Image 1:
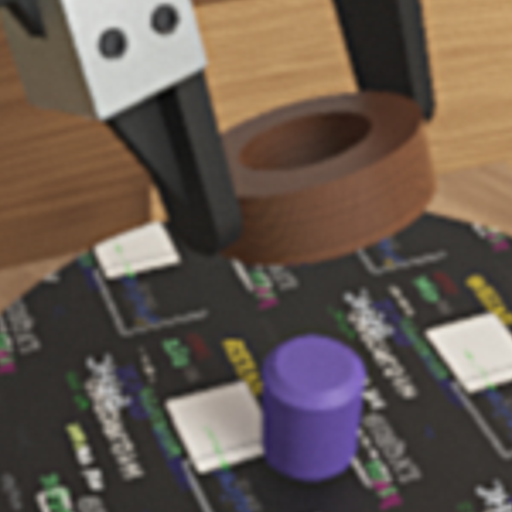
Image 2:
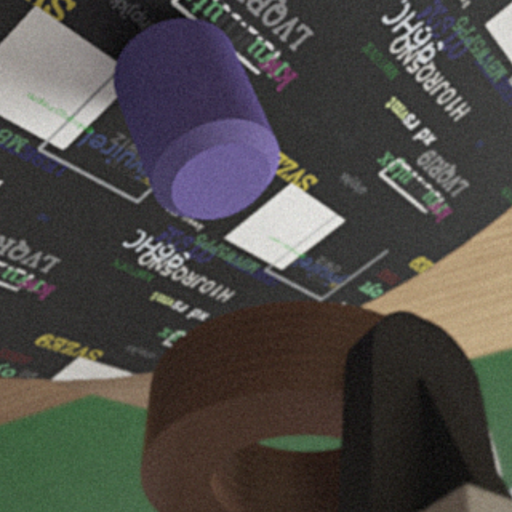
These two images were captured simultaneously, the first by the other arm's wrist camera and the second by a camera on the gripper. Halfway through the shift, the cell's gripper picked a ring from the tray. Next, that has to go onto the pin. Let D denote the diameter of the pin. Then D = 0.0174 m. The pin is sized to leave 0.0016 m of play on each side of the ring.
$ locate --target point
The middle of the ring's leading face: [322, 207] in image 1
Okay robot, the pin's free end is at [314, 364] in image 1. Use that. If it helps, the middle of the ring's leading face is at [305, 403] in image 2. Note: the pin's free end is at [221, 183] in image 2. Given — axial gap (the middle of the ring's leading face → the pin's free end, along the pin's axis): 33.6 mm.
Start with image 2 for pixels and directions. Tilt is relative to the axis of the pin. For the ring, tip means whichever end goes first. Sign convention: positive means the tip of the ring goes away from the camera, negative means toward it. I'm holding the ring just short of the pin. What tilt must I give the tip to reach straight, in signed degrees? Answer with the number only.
-12.5
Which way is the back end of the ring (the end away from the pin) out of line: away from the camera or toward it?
Toward it
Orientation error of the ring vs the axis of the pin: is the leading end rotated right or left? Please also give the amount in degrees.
right, 18.3 deg
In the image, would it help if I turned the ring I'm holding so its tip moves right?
No
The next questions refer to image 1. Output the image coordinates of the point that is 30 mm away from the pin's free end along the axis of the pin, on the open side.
[326, 225]
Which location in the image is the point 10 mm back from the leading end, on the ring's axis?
[306, 147]
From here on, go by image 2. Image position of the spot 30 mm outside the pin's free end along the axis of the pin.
[301, 374]
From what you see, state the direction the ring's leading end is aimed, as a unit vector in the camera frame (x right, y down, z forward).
[0.00, -0.85, 0.53]
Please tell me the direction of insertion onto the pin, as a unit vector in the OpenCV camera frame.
[-0.35, -0.86, 0.37]
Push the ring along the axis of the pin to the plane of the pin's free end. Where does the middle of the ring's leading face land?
[215, 186]
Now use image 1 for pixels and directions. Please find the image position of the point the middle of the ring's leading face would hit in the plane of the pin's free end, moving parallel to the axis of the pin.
[309, 364]
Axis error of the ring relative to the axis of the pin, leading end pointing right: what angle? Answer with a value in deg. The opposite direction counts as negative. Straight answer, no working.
18.7
